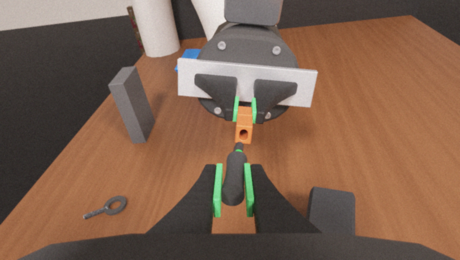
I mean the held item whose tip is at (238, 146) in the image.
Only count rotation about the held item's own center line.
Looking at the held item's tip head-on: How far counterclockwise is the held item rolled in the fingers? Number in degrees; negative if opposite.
27
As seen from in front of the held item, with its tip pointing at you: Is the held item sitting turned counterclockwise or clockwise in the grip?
counterclockwise
